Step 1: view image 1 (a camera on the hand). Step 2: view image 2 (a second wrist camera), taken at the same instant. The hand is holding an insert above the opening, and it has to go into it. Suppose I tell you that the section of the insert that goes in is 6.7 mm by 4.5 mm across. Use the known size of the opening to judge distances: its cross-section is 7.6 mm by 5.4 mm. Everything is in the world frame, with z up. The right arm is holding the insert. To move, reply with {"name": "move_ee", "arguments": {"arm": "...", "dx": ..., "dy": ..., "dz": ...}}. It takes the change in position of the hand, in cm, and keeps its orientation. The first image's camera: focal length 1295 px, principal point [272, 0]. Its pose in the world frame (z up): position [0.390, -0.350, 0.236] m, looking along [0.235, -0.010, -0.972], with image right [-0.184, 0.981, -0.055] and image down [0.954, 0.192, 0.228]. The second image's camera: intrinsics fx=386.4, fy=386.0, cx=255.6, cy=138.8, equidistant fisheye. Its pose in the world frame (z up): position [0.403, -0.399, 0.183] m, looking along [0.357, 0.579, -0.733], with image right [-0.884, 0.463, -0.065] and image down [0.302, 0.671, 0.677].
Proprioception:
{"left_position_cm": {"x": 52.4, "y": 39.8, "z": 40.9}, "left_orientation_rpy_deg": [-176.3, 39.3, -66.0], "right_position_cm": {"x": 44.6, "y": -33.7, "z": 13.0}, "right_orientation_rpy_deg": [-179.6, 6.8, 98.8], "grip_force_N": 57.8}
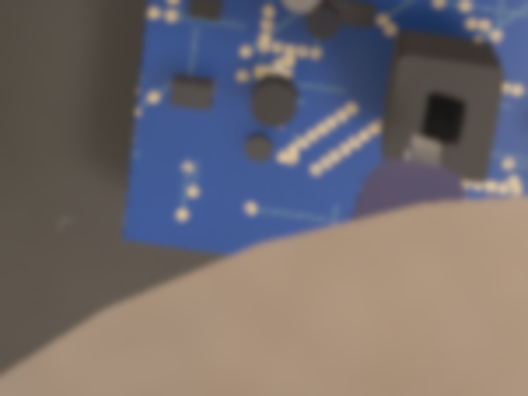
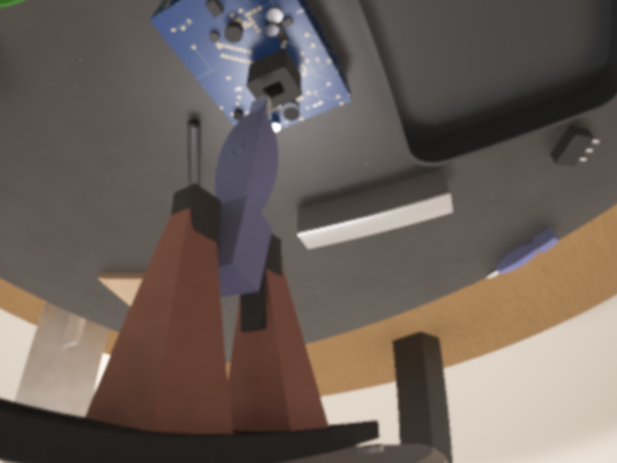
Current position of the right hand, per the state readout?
{"x": 44.6, "y": -33.7, "z": 13.0}
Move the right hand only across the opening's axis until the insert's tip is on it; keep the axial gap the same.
{"name": "move_ee", "arguments": {"arm": "right", "dx": -0.3, "dy": 0.2, "dz": 0.0}}
